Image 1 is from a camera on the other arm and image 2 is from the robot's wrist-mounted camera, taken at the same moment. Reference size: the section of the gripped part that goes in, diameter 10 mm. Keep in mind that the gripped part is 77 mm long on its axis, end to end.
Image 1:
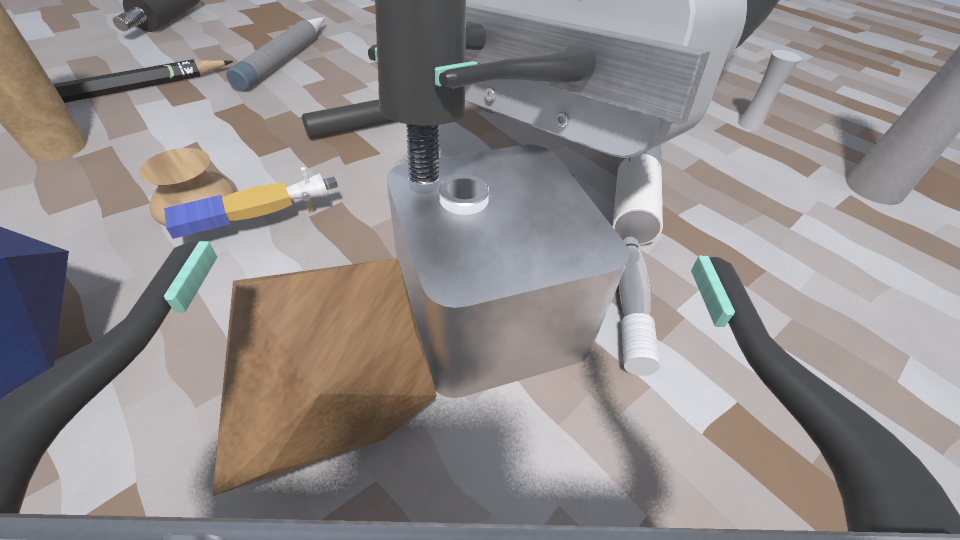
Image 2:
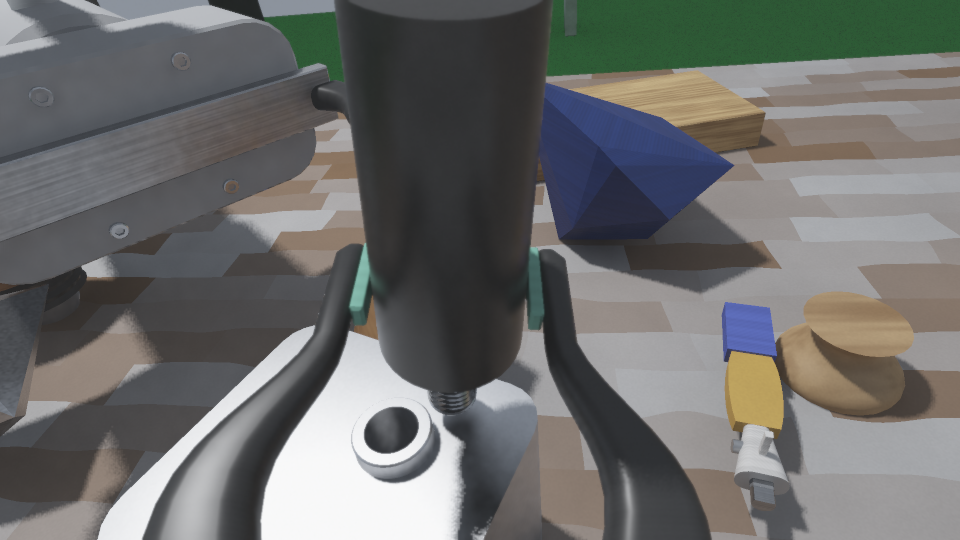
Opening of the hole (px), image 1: [464, 188]
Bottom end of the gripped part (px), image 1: [423, 178]
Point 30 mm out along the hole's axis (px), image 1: [466, 98]
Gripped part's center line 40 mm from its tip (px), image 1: [421, 39]
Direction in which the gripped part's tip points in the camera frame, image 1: [-0.06, 0.80, 0.60]
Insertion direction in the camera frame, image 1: [-0.05, 0.68, 0.74]
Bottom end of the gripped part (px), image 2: [452, 394]
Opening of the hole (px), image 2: [391, 429]
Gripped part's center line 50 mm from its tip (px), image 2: [448, 197]
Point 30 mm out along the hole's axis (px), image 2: [354, 315]
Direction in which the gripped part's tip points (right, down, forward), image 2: [-0.03, 0.69, 0.72]
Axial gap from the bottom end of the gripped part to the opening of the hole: 1.0 mm
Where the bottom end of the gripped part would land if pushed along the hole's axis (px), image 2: [452, 397]
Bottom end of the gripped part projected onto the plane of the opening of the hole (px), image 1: [423, 180]

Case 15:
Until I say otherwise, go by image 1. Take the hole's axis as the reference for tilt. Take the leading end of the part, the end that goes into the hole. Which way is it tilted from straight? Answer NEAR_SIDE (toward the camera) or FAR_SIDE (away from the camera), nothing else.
NEAR_SIDE

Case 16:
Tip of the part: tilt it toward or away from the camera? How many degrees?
Away, 10°

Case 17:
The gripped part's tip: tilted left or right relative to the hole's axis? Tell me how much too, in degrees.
Left, 1°

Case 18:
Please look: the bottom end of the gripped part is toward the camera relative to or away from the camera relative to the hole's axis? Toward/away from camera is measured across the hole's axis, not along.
Away

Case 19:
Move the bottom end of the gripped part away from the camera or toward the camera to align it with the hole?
Toward

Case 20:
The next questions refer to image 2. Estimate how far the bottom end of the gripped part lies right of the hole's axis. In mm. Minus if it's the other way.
13.1
